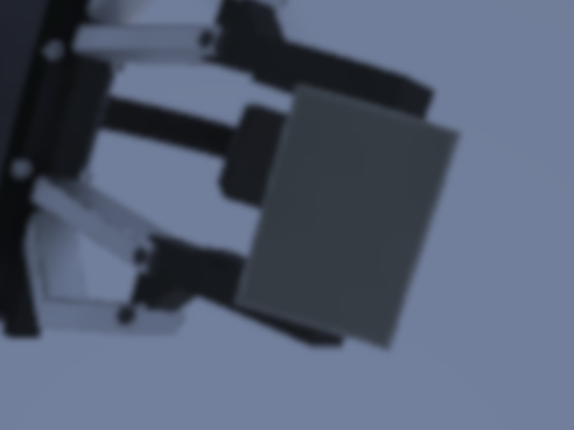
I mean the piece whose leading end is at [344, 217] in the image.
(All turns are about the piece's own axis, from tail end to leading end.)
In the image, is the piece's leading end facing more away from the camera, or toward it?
toward
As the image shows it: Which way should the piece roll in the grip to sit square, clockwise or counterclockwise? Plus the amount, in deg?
clockwise, 2.5°
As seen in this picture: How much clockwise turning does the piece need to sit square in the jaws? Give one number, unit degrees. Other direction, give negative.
2.5
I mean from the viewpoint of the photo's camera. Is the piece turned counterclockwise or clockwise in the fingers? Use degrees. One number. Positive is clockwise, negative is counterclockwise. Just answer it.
-2.5
